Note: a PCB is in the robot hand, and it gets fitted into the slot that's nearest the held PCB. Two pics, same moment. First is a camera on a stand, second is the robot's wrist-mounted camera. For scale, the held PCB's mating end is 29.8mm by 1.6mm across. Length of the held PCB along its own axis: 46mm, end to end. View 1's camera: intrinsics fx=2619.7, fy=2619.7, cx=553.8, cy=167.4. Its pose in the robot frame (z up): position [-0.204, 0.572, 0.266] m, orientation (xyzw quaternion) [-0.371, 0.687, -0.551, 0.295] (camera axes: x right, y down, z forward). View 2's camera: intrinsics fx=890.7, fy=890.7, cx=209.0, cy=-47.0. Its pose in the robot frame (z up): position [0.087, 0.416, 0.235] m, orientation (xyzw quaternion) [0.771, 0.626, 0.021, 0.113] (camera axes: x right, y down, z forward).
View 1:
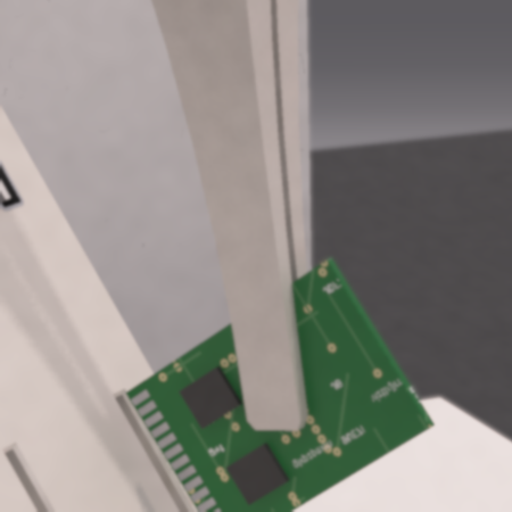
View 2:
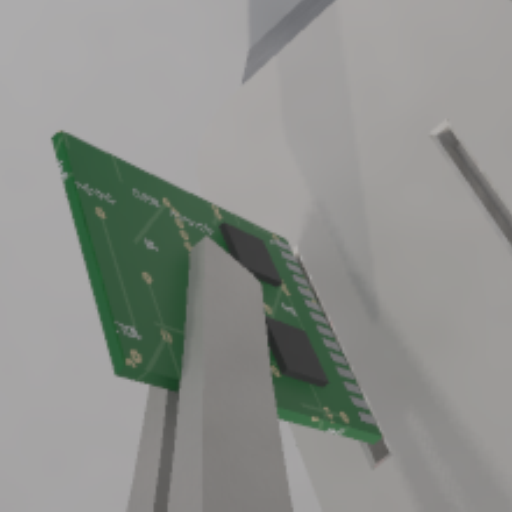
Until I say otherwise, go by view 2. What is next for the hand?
Move the PCB 1.5 mm toward the bottom of the picture and 1.4 mm further from the camera. Then slide it straight in.
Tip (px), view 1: [176, 471]
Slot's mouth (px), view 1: [167, 477]
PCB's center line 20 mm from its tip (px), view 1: [263, 416]
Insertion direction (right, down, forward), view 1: [-0.77, 0.46, 0.45]
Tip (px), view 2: [326, 332]
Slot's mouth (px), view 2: [330, 347]
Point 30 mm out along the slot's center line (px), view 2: [184, 291]
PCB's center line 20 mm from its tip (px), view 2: [236, 297]
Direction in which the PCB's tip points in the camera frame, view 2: [0.63, 0.48, 0.62]
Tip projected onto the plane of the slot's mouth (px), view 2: [341, 338]
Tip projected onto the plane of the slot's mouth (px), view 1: [160, 480]
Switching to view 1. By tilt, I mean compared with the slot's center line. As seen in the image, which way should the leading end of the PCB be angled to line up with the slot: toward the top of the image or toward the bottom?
top
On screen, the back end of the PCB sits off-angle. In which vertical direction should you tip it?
Down
